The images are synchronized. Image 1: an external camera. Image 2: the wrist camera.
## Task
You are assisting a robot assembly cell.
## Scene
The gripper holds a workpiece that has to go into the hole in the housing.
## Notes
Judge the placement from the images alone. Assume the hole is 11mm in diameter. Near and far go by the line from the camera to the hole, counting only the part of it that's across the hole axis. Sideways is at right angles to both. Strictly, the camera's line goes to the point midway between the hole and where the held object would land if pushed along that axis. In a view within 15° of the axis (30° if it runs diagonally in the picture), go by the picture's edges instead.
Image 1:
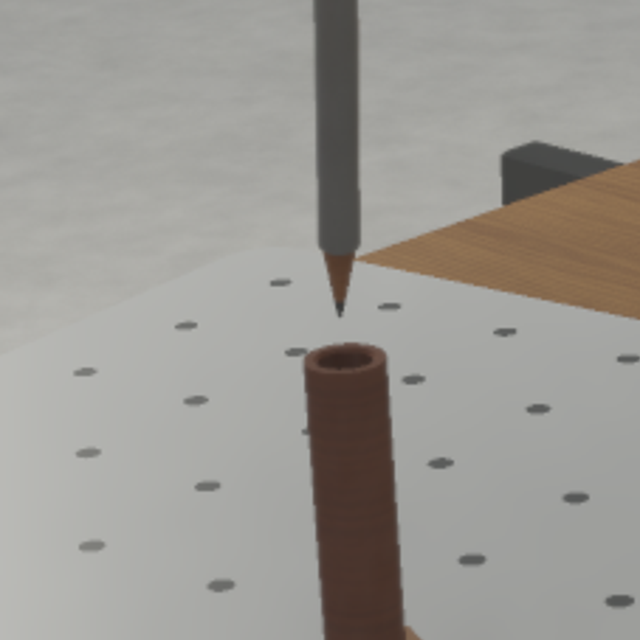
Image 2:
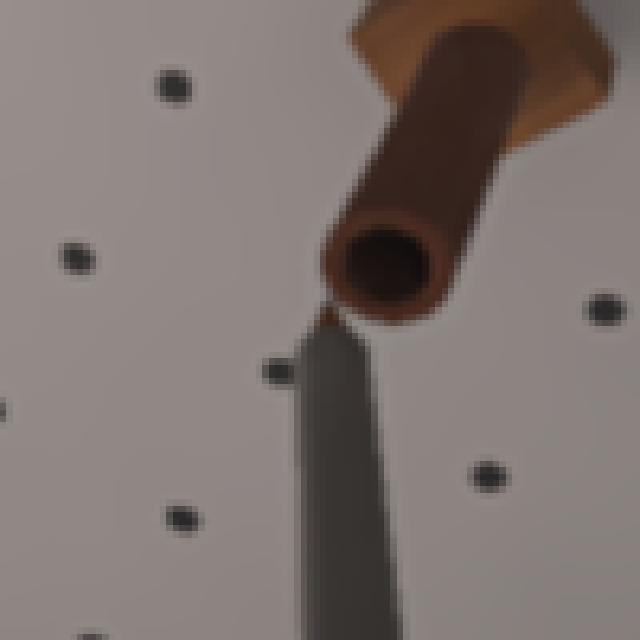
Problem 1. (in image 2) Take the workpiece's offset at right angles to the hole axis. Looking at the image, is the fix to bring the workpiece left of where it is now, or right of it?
The fix is to bring it right.

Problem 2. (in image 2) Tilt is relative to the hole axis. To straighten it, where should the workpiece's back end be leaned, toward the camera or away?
It should be leaned away from the camera.

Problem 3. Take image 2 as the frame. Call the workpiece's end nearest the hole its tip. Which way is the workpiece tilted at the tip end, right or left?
Left

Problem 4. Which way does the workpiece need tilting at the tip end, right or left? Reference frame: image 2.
Right

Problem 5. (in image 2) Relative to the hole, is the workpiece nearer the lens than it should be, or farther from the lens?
Farther

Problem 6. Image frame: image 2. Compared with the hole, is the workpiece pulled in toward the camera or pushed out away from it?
Pushed out
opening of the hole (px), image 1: [344, 358]
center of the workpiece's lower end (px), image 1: [340, 316]
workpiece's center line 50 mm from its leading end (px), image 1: [337, 101]
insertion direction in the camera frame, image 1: [0.07, 0.94, 0.33]
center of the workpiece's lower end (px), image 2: [328, 300]
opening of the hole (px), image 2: [386, 268]
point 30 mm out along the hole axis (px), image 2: [329, 389]
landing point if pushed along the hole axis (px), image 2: [340, 276]
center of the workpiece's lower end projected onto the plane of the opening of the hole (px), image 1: [342, 347]
